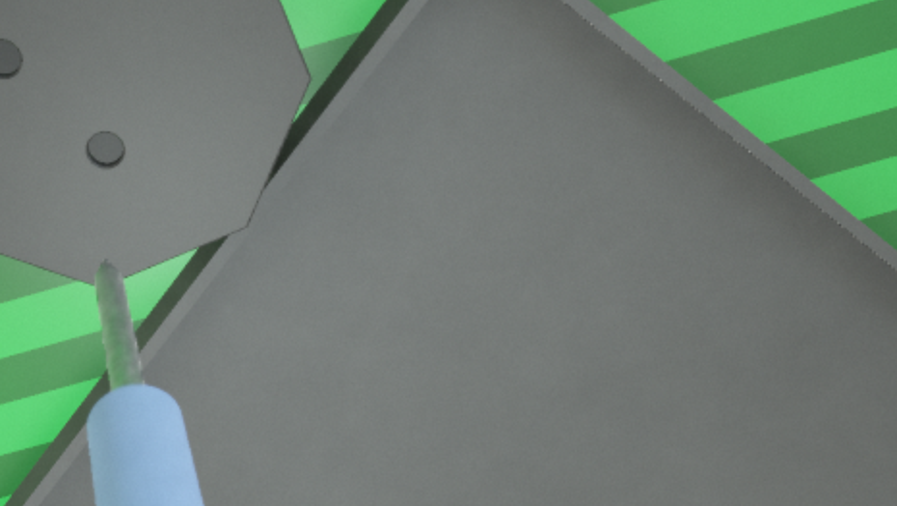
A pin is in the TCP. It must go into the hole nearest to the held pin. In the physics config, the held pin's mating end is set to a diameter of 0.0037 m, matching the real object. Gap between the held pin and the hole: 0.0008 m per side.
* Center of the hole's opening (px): (105, 150)
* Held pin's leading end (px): (105, 260)
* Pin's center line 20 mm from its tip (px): (119, 340)
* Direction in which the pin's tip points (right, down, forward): [-0.17, -0.51, 0.84]
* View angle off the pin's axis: 28°
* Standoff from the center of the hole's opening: 0.0354 m
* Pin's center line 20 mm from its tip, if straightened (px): (97, 330)
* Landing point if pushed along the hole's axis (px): (114, 169)

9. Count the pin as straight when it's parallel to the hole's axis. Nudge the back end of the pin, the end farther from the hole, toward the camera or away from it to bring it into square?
Toward the camera

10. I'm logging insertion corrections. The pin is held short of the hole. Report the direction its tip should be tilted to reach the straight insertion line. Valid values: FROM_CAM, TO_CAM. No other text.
FROM_CAM

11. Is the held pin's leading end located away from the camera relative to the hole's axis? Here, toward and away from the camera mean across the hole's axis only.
Yes

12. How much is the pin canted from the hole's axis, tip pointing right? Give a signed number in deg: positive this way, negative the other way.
-8

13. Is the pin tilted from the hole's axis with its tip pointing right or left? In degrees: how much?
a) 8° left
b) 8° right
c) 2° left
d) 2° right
a
